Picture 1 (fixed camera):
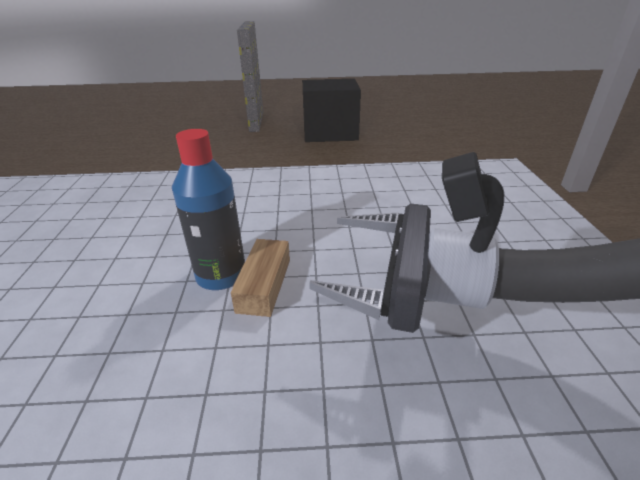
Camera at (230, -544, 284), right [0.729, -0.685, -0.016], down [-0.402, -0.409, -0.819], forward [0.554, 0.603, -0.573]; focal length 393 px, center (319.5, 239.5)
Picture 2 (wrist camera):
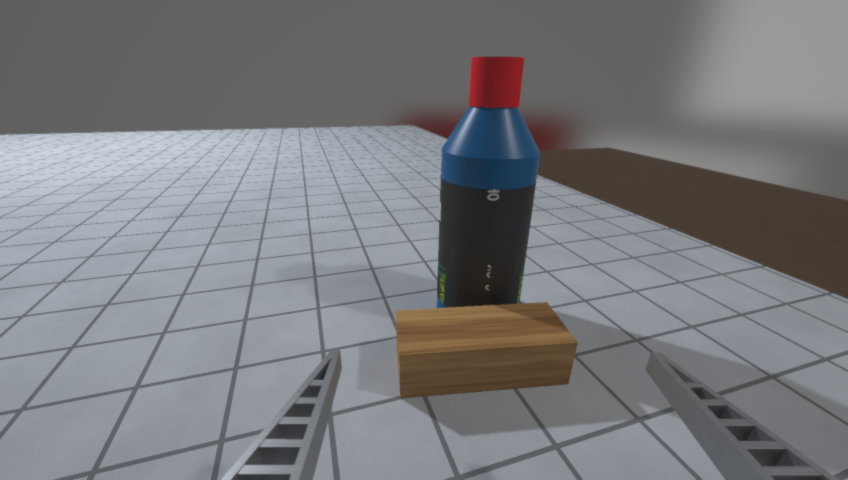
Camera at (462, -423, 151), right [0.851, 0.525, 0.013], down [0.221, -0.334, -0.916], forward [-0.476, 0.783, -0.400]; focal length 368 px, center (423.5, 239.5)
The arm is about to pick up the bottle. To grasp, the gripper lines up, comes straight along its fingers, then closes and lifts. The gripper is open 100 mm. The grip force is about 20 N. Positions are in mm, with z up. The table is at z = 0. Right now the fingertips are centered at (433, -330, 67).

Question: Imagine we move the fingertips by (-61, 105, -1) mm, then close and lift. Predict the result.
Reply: It's held firmly, and lifts cleanly.
